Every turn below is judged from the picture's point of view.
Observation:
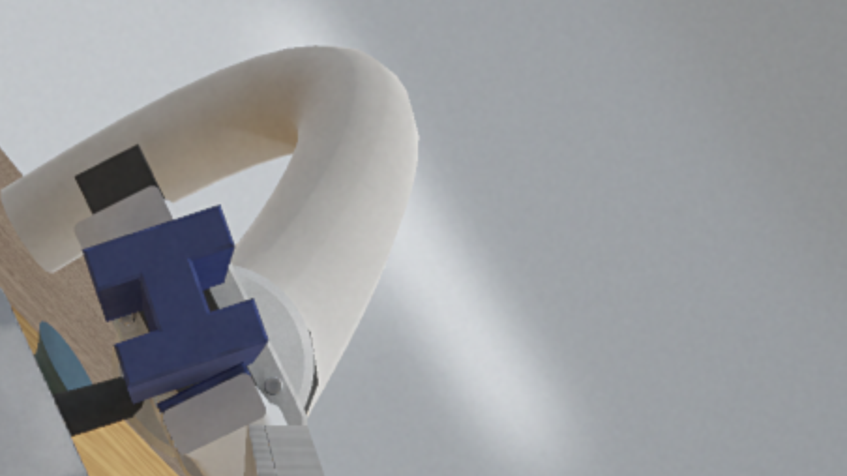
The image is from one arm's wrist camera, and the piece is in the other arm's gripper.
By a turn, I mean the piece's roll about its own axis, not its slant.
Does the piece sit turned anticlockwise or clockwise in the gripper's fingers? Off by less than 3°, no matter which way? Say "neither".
Clockwise
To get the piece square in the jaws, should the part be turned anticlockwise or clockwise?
Anticlockwise
